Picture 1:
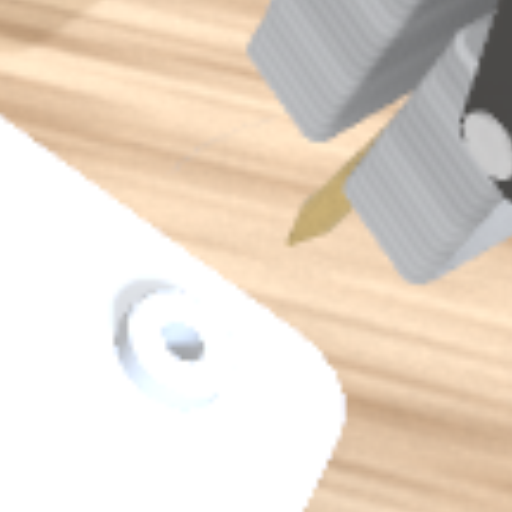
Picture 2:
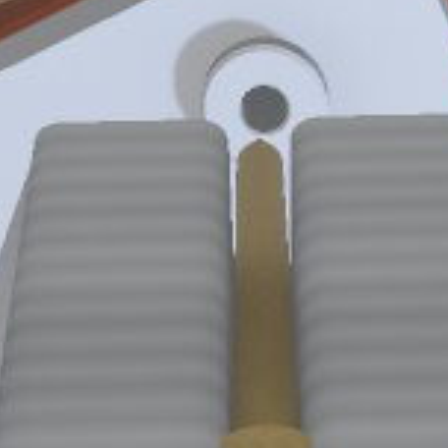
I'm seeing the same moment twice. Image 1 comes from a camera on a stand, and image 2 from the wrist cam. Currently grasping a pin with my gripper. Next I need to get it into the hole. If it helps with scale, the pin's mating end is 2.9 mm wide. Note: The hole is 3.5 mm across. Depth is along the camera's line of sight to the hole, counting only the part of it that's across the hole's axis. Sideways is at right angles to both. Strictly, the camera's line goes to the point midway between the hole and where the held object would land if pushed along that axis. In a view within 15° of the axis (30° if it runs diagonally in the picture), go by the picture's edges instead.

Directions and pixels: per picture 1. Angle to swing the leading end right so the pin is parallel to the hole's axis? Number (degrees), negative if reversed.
3
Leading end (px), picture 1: (288, 244)
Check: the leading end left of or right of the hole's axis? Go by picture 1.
Right
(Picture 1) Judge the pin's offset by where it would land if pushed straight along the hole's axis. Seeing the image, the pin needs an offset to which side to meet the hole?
The left
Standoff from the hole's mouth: 13.7 mm
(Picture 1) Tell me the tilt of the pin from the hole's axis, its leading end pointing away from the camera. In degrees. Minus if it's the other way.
2
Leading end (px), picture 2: (259, 141)
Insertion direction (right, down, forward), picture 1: [-0.39, 0.66, 0.65]
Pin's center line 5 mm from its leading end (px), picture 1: (322, 212)
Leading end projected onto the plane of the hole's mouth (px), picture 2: (270, 86)
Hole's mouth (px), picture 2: (263, 109)
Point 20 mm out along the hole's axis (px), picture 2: (243, 199)
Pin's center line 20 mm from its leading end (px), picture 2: (262, 262)
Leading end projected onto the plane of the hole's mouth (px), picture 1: (204, 338)
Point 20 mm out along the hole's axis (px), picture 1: (308, 199)
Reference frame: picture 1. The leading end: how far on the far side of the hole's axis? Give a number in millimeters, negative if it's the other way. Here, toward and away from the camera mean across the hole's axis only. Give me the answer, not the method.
1.5
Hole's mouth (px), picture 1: (184, 339)
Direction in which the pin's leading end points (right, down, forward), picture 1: [-0.41, 0.60, 0.69]
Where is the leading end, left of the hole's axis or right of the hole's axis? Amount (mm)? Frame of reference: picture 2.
0.2 mm right
